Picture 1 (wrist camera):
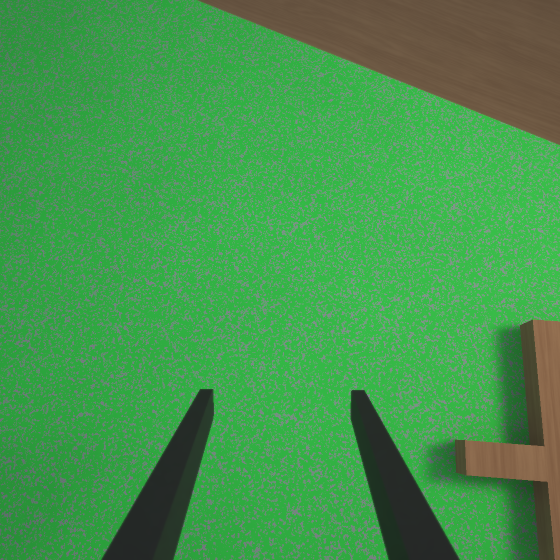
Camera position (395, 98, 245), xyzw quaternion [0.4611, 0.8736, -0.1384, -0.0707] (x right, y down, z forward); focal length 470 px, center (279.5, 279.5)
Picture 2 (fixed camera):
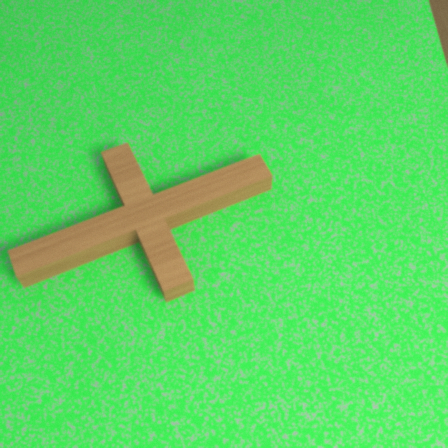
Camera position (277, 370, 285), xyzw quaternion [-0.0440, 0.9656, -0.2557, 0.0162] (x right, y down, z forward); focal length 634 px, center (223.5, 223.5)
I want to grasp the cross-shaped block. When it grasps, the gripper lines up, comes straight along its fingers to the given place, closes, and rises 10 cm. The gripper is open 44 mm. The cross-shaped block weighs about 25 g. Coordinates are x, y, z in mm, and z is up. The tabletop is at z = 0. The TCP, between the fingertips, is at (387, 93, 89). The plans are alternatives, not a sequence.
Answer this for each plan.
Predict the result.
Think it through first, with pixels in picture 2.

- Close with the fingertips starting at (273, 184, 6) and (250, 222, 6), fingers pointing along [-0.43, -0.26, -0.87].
Open fingertips: (269, 181) and (310, 249)
Their height above the table: 6 mm
Way in: a finger hits the cross-shaped block at (253, 176).
Answer: A finger hits the cross-shaped block on the way in.

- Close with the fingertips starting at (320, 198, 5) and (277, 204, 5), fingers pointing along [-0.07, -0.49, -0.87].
Open fingertips: (177, 197) and (259, 214)
Their height above the table: 5 mm
Way in: a finger hits the cross-shaped block at (165, 202).
Answer: A finger hits the cross-shaped block on the way in.

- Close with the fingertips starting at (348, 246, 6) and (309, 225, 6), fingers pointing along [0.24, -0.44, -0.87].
Open fingertips: (107, 275) and (191, 243)
Their height above the table: 6 mm
Way in: clear.
The fingers overlap it by 11 mm from their tips.
Width at the pads: 15 mm
Once gripped, the pads press on it head-on.
Weight: about 25 g
Center of mass: (146, 218)
The pads can hold that.
Answer: It's held firmly, and lifts cleanly.
